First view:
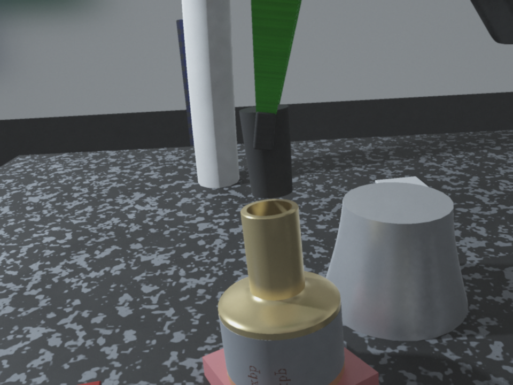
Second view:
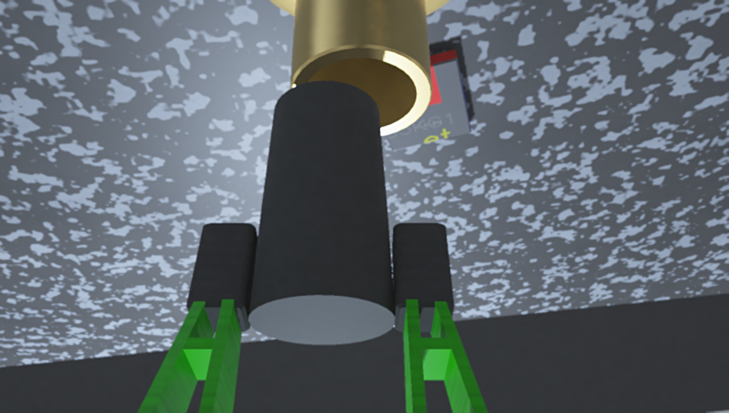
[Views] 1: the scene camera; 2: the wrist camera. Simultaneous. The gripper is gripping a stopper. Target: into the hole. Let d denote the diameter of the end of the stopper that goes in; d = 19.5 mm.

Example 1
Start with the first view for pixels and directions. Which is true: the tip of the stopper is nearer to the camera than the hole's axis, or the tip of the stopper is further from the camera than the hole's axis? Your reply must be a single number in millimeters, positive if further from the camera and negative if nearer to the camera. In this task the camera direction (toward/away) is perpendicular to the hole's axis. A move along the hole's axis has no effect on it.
+5.7
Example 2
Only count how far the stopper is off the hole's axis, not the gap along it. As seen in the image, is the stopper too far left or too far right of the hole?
Too far right
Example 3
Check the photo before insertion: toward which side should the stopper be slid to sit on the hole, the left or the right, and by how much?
The left, 2.0 mm
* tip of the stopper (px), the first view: (272,191)
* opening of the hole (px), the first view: (269,207)
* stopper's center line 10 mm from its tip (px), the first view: (270,169)
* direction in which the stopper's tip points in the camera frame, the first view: [0.11, 0.95, 0.29]
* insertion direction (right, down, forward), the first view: [0.10, 0.95, 0.29]
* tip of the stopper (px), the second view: (326,115)
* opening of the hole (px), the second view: (361,97)
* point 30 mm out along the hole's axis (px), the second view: (362,251)
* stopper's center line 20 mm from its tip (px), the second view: (324,219)
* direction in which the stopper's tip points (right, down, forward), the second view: [-0.01, -0.87, 0.49]
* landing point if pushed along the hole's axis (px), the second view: (327,91)
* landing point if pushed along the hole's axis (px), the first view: (273,203)
